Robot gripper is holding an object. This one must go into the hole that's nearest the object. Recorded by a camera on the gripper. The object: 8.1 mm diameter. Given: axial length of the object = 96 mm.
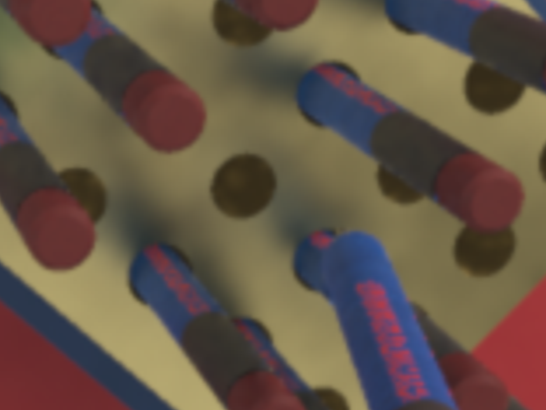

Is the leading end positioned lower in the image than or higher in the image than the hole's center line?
Higher
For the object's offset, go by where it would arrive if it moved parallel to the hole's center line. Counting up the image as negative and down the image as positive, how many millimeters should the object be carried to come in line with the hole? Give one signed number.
+5 mm
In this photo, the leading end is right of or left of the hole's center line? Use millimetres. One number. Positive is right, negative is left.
0
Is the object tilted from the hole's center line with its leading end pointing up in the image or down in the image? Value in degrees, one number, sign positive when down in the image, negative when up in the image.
-1
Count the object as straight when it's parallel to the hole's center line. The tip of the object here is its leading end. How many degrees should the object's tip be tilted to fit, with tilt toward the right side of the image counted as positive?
-12°
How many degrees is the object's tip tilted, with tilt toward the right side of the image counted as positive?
12°
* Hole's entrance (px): (243, 186)
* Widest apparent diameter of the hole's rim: 69 px
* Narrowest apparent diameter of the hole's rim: 62 px
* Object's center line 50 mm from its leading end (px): (399, 379)
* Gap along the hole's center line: 42 mm
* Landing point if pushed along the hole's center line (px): (248, 151)
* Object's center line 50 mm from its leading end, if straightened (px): (501, 367)
